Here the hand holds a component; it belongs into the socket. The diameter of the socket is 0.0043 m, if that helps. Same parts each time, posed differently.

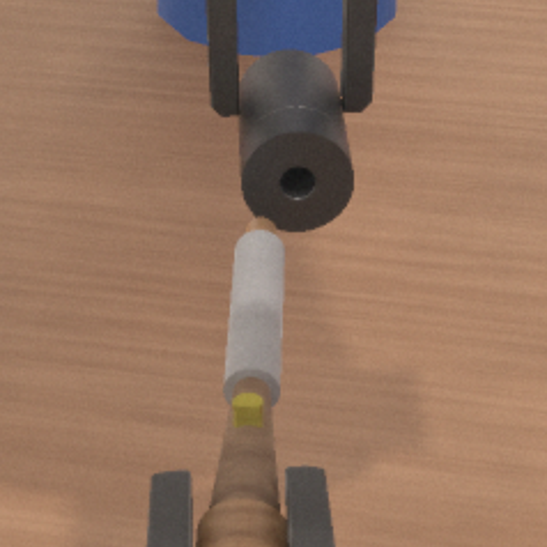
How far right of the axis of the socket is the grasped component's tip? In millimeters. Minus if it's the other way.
-5.0
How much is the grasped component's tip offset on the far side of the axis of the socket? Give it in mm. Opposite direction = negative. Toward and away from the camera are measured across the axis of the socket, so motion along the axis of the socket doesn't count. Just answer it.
5.4
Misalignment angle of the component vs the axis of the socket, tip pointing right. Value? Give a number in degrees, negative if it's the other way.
4
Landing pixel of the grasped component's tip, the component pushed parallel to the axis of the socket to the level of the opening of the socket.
(260, 225)

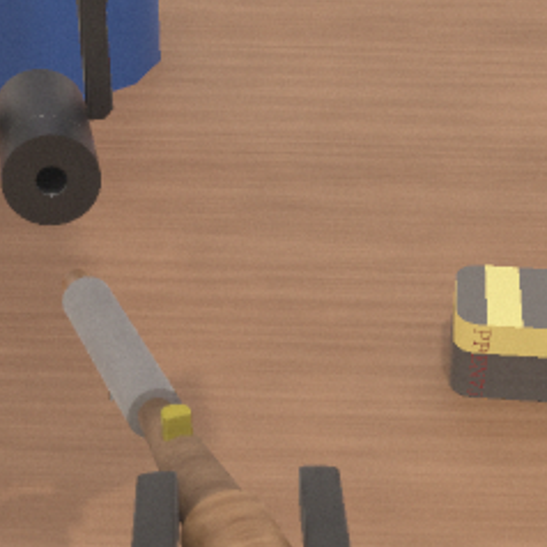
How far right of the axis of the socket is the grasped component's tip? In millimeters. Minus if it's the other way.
1.0
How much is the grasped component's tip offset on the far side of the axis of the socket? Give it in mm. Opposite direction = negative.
0.6
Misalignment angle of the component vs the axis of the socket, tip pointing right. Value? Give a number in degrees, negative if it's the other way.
-10
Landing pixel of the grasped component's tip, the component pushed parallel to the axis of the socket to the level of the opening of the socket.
(59, 183)

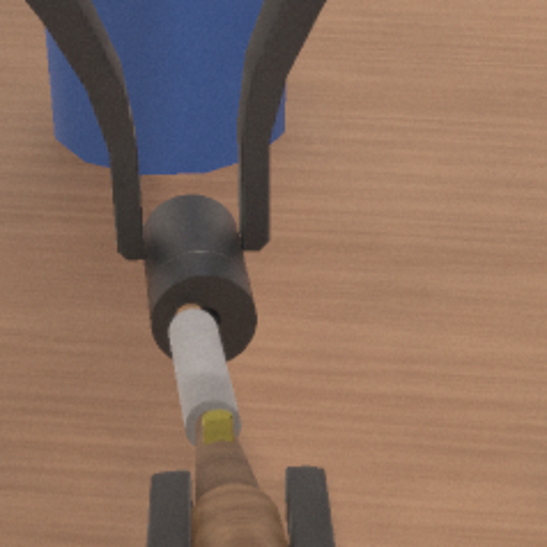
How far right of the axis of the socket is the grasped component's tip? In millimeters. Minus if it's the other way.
-1.7
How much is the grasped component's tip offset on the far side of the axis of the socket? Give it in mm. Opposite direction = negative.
-2.2
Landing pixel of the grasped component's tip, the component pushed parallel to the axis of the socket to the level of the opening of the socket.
(188, 309)

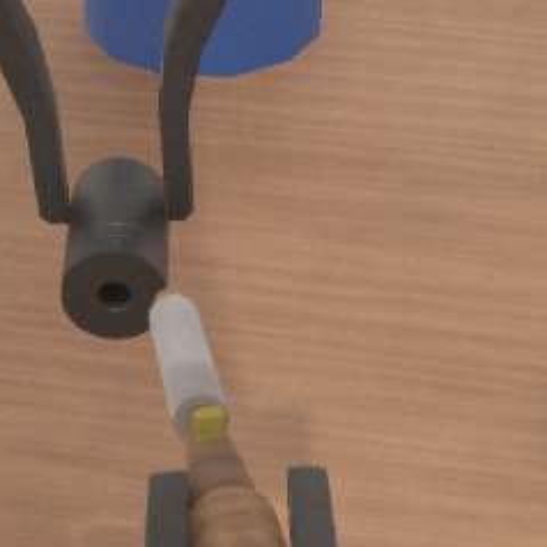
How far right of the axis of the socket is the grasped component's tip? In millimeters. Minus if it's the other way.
7.0
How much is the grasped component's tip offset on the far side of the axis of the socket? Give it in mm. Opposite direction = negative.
-2.0
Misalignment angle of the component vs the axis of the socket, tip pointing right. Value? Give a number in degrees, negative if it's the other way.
-6
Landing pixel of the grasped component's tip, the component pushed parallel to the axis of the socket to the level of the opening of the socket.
(168, 286)
